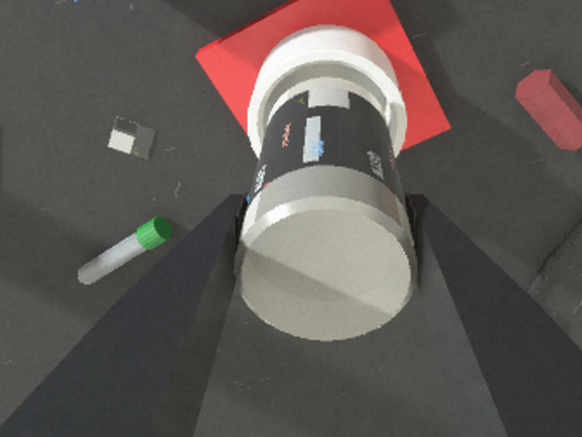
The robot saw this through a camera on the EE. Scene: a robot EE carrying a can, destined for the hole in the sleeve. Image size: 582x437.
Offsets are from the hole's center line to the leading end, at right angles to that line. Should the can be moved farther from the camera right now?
Yes

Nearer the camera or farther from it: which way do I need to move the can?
Farther from it.

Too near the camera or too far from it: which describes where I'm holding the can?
Too near the camera.
